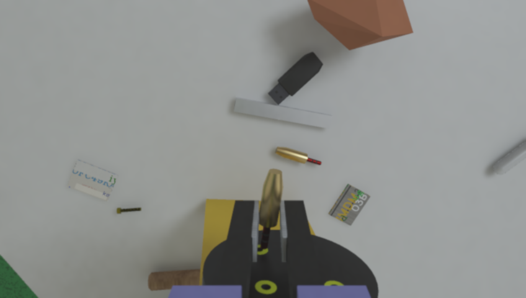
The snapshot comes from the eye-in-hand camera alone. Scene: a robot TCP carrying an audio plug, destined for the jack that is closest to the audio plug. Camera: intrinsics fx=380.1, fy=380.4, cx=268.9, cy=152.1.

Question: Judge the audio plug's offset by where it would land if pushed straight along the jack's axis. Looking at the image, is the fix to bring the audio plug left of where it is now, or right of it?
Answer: The fix is to bring it left.

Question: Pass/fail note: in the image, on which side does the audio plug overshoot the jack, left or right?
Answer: Right

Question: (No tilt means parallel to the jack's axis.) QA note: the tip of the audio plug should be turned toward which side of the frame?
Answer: Right

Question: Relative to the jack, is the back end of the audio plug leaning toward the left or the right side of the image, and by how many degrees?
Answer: Toward the right side, 3 degrees

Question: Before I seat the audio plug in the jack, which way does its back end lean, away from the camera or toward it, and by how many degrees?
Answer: Toward the camera, by 5 degrees.

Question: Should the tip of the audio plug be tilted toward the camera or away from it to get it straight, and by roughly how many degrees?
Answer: Toward the camera, 5°
